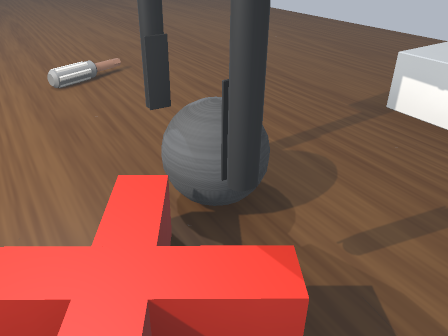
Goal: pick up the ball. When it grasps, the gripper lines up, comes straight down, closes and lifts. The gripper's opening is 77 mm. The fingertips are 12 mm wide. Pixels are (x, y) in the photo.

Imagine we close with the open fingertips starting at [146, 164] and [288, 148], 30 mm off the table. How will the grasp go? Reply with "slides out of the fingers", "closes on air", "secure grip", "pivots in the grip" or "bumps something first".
secure grip
